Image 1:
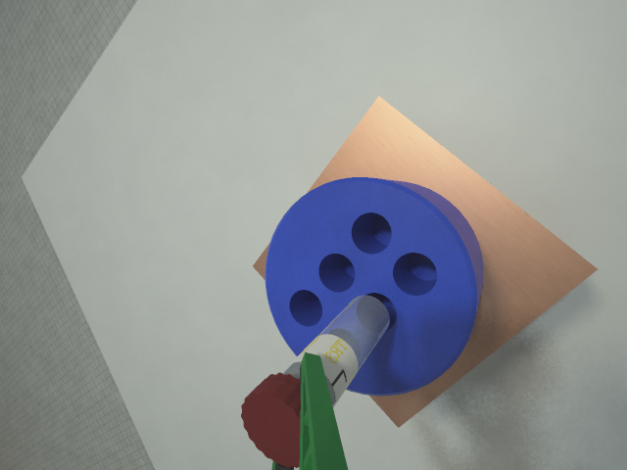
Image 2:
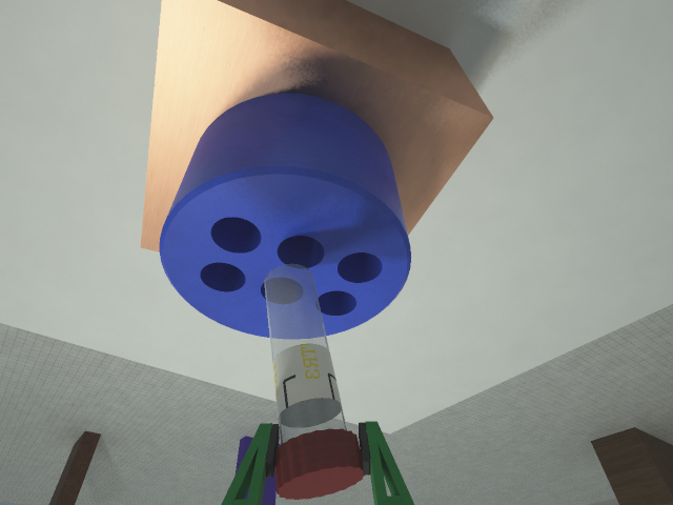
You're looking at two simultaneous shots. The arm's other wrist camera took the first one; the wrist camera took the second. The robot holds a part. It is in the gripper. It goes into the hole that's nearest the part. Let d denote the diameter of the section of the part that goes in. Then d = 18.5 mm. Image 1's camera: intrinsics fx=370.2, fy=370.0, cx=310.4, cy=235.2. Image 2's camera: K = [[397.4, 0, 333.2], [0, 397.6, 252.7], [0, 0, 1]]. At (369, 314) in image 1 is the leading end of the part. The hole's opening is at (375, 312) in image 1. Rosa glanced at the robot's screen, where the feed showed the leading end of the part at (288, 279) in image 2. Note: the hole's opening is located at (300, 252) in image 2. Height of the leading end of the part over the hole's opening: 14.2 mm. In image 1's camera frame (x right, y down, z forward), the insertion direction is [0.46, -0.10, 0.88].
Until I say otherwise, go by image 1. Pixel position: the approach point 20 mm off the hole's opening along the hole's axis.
(361, 326)

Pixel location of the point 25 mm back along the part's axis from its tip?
(345, 343)

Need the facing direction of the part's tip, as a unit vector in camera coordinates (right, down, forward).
[0.49, -0.27, 0.83]

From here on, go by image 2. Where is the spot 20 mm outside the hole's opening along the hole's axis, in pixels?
(299, 291)

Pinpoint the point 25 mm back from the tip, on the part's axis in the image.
(297, 334)

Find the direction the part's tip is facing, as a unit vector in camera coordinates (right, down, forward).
[-0.20, -0.69, 0.69]

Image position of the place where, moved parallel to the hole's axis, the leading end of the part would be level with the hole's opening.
(290, 252)

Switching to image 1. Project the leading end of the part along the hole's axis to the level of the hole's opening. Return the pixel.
(379, 305)

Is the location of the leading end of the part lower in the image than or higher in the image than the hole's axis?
higher

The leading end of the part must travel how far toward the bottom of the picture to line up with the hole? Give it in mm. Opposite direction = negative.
3.8

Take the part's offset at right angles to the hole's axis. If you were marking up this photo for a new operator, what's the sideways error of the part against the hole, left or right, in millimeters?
Right, 1.5 mm

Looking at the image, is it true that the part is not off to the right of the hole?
No

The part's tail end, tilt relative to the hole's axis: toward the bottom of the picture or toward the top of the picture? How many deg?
10° down

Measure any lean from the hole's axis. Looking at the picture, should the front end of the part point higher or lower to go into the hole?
lower

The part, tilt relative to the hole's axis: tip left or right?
right

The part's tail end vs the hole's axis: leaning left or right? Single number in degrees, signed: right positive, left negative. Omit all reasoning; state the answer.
-3
